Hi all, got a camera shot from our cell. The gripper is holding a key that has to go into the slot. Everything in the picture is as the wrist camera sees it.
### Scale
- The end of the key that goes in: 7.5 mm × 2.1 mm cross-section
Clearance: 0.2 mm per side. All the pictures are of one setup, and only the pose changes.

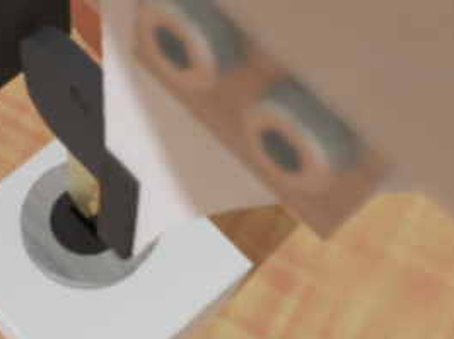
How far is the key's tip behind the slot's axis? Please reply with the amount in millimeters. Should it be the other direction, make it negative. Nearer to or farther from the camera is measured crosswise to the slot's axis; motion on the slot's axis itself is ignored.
0.0
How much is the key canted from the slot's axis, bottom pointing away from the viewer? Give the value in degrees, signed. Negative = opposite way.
0
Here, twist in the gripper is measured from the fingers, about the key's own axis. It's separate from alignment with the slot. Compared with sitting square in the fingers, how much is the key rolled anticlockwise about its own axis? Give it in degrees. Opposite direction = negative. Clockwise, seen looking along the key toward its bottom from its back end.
0
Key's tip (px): (87, 210)
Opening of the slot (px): (87, 219)
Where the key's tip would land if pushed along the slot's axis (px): (87, 219)

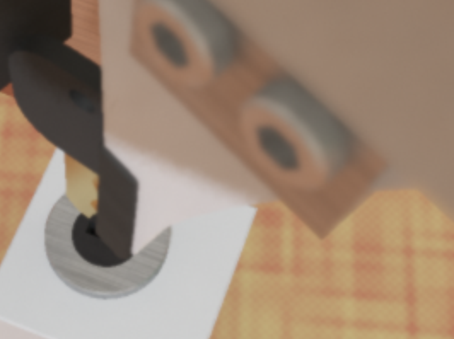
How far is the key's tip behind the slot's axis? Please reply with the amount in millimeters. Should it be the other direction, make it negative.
-1.8
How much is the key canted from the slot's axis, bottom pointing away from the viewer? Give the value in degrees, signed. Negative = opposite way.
2
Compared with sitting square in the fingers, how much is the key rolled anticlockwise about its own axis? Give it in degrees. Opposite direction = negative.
12
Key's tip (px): (87, 209)
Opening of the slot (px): (106, 234)
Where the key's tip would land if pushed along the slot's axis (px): (89, 243)

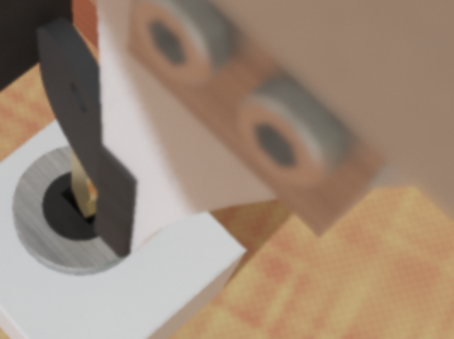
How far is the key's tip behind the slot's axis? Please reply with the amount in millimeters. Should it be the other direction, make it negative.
-2.3
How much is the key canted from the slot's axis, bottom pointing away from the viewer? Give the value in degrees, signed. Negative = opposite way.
0
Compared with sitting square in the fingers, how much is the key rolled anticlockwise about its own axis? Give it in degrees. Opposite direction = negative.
-13
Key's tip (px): (87, 210)
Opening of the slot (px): (80, 205)
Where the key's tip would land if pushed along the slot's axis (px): (87, 217)

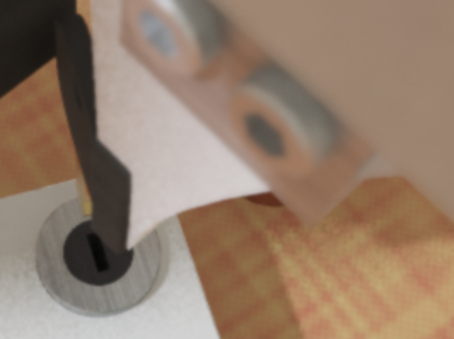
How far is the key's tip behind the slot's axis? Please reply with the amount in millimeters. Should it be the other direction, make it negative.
2.1
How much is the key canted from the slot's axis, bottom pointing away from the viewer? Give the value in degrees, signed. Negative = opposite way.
0
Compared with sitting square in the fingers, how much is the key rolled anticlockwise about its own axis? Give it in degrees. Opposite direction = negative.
-26
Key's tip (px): (87, 209)
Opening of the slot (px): (98, 251)
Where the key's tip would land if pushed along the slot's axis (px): (87, 240)

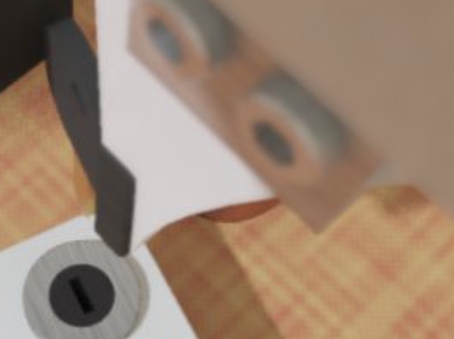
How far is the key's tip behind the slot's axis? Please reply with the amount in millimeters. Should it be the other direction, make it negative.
6.4
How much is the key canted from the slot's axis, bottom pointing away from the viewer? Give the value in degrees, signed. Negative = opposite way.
2
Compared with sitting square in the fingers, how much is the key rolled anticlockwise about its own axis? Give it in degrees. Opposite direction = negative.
-18
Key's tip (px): (88, 210)
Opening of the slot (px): (81, 295)
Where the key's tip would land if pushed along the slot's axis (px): (89, 264)

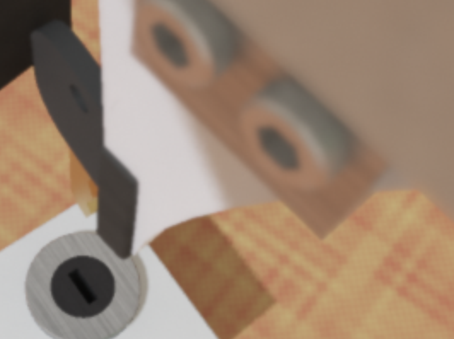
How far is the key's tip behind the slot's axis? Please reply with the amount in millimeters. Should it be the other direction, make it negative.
5.0
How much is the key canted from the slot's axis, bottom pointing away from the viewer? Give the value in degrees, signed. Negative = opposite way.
0
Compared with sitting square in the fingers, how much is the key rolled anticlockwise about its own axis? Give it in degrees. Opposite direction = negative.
-9
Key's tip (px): (87, 210)
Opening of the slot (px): (82, 286)
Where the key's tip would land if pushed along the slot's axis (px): (87, 263)

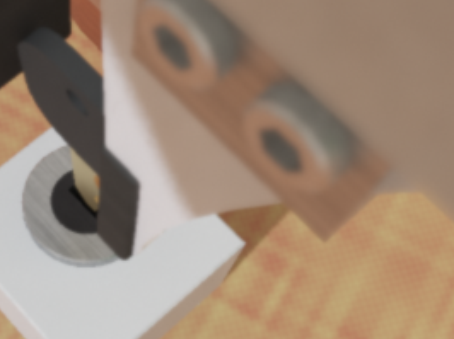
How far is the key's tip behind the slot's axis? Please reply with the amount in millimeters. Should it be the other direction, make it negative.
-4.3
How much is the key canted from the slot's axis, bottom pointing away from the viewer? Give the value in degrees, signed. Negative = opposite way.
3
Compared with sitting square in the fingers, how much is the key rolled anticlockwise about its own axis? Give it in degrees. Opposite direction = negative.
0
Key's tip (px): (95, 203)
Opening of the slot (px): (86, 200)
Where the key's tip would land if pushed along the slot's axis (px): (94, 222)

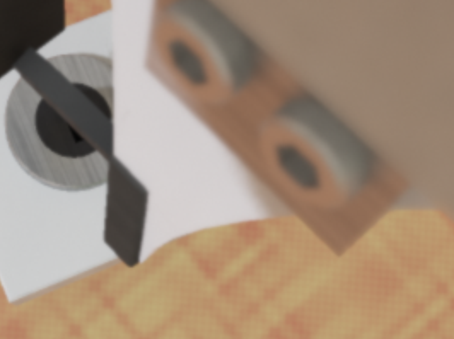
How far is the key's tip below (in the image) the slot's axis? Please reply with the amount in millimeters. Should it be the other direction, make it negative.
-0.8
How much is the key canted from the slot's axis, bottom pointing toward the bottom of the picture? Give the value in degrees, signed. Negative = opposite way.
-17
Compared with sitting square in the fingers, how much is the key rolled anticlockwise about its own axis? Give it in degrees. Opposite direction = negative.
2
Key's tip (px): (66, 113)
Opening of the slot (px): (73, 120)
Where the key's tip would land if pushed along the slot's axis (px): (66, 115)
